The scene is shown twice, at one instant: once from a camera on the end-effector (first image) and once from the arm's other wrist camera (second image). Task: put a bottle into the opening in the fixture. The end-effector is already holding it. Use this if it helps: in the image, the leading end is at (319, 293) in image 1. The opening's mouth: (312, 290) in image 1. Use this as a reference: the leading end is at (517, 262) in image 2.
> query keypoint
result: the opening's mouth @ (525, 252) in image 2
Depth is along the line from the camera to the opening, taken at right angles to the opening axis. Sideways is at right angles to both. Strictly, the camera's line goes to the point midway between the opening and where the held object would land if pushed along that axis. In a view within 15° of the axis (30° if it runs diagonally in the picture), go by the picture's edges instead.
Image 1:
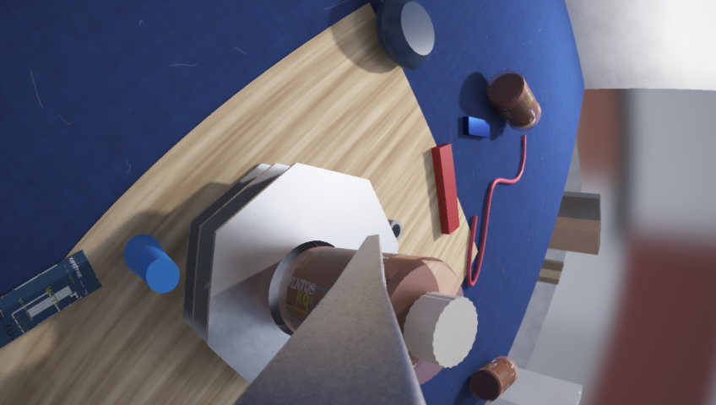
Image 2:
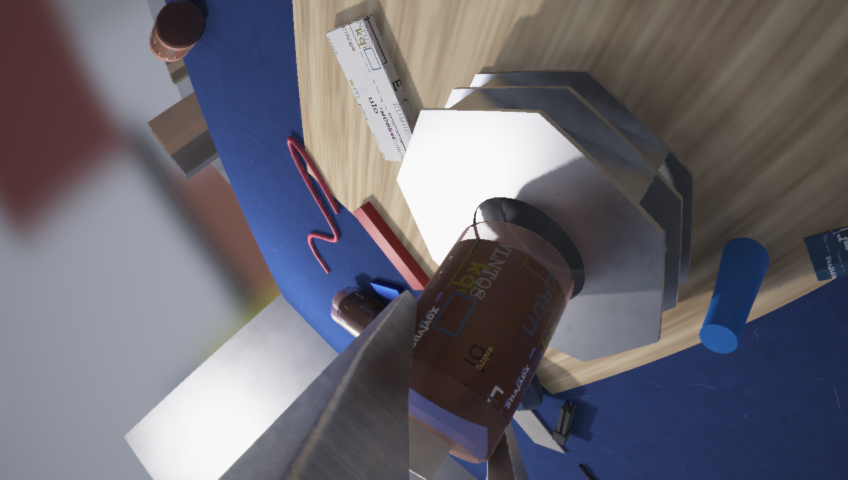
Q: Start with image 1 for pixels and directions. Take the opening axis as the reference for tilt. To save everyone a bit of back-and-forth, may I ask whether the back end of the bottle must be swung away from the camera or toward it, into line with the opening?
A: Away

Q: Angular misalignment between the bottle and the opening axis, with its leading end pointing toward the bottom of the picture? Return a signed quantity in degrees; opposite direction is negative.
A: 2
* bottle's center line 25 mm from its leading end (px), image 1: (350, 303)
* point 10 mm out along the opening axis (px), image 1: (325, 296)
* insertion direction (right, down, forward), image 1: [-0.71, -0.08, 0.70]
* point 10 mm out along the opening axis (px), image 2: (510, 270)
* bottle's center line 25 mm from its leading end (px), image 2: (485, 318)
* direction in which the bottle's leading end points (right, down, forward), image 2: [0.52, -0.71, 0.47]
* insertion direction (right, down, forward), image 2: [0.66, -0.61, 0.43]
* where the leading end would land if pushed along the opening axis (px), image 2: (525, 252)
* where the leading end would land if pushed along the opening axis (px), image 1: (312, 290)
